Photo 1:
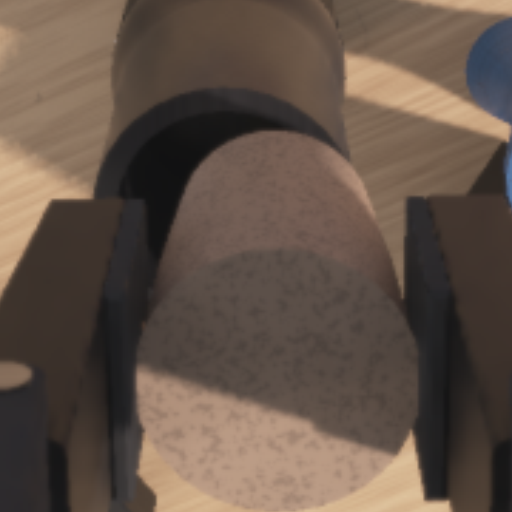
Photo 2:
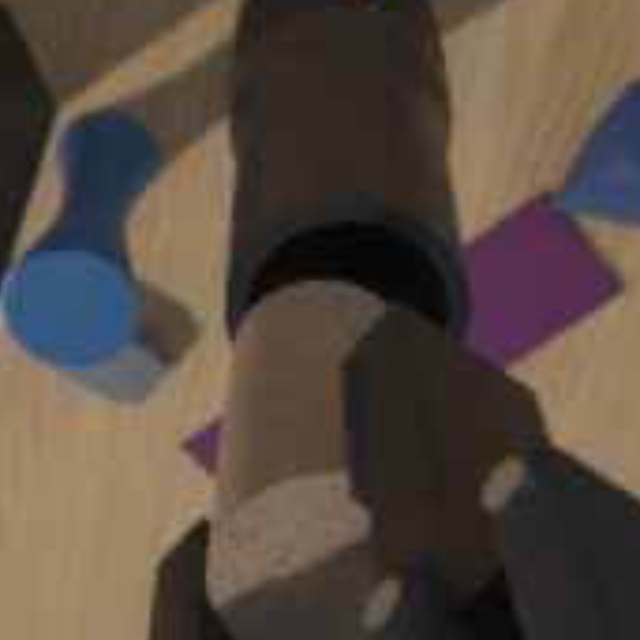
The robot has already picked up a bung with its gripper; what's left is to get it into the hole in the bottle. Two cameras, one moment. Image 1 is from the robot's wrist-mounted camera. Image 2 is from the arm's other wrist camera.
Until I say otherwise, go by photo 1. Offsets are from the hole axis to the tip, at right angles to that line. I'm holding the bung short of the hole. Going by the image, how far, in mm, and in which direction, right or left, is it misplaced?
6 mm, right
